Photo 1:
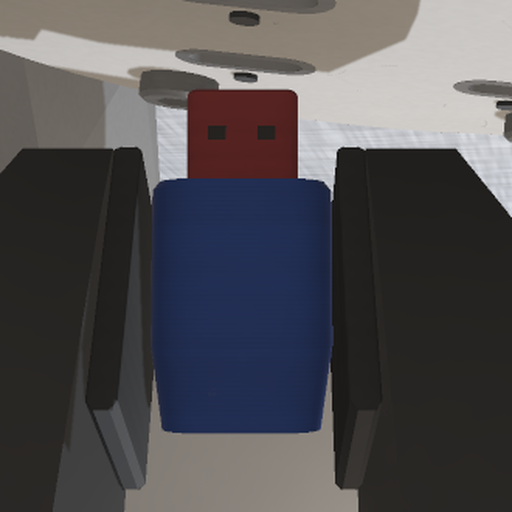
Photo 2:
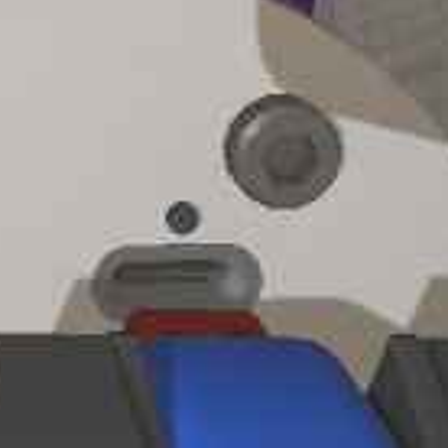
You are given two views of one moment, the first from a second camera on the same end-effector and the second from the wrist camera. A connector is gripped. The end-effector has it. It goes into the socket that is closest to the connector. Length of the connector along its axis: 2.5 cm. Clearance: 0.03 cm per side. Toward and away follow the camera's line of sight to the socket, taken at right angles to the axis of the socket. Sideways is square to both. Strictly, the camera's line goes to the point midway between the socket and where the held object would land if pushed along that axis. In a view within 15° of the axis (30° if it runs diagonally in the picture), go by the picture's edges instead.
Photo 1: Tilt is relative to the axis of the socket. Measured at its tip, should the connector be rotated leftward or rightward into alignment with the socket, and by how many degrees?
Rightward, 6°

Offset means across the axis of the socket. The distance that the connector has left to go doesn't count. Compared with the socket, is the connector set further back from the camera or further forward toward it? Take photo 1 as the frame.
Further forward
